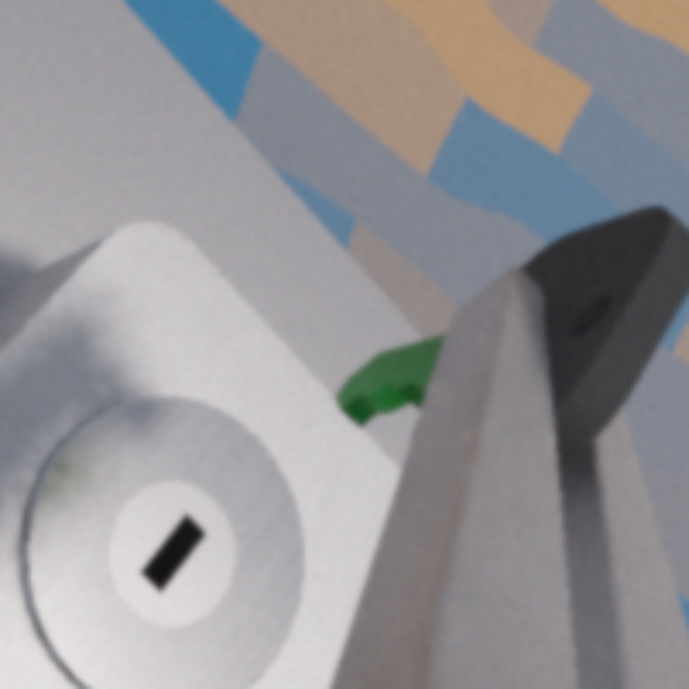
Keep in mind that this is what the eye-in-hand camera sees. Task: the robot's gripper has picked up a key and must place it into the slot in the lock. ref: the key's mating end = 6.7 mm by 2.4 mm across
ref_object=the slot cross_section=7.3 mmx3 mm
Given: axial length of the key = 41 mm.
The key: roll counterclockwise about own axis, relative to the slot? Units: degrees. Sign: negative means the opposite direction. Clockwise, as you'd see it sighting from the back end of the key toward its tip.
5

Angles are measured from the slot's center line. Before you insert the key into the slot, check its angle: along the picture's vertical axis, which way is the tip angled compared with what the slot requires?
Up

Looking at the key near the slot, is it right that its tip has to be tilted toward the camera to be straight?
Yes

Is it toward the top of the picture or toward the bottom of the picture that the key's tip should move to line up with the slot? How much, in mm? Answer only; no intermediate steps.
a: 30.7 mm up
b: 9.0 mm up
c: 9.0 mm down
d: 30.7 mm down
c

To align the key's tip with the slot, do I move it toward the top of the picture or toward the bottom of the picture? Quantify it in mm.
9.0 mm down

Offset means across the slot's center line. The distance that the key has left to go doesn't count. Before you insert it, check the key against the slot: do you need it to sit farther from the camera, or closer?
Closer

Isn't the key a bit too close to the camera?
No
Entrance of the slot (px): (173, 552)
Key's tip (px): (350, 397)
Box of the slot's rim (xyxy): [137, 511, 208, 595]
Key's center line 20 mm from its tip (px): (476, 365)
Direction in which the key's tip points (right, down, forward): [-0.52, 0.25, 0.82]
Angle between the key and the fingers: 49°
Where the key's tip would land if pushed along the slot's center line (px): (212, 438)
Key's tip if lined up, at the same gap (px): (312, 522)
